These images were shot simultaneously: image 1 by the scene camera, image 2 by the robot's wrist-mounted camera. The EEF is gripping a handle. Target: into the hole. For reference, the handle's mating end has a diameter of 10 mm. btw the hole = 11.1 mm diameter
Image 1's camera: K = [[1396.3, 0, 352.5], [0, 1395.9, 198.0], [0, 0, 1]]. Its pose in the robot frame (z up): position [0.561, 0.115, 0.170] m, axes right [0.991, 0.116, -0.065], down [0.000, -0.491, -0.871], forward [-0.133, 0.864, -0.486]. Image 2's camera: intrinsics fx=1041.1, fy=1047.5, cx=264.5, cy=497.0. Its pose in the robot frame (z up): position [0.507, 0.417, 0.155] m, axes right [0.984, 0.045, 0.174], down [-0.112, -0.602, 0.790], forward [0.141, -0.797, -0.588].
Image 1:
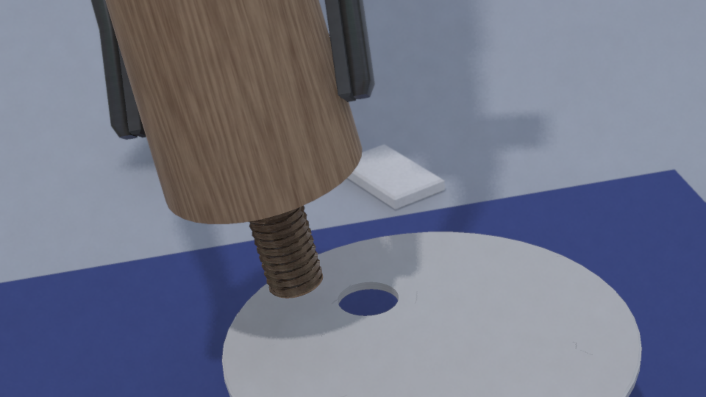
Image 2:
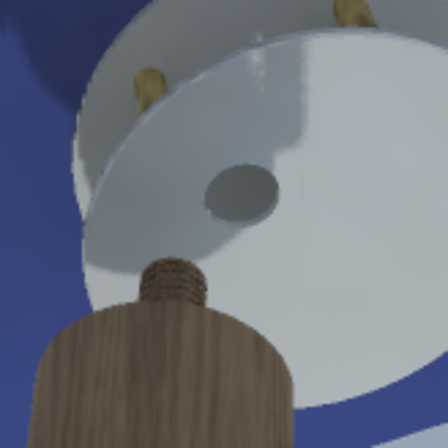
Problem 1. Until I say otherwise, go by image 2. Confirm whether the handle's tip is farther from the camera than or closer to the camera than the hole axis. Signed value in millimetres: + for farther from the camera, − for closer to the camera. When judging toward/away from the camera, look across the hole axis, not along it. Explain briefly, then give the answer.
Image 2: tip at (173, 282), hole at (242, 197)
Image 1: tip at (296, 283), hole at (368, 298)
Let g be the gap along the axis, d the offset away from image 2's camera, and s the offset to the right in image 2
s ≈ -12.3 mm
In image 2 it looks 8.8 mm out along the axis: 0.62 g + 0.78 d + 0.05 s = 8.8
In image 1 it looks 3.5 mm out along the axis: 0.84 g - 0.55 d + 0.02 s = 3.5
Solving: g = 8.1 mm, d = 5.6 mm
Answer: 5.6
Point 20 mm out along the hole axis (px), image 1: (361, 202)
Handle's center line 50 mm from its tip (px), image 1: (218, 18)
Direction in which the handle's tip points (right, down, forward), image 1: [0.23, 0.86, 0.46]
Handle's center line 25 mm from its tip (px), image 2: (165, 412)
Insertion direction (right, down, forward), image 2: [-0.17, -0.79, 0.59]
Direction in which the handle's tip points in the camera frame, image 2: [-0.01, -0.80, 0.60]
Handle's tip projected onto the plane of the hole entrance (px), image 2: (167, 245)
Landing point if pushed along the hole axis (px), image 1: (300, 322)

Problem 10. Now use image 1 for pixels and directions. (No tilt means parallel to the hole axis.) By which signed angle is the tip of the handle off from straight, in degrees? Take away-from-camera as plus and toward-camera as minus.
-2°

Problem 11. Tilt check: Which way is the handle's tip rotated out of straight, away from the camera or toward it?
The tip is rotated 2° toward the camera.
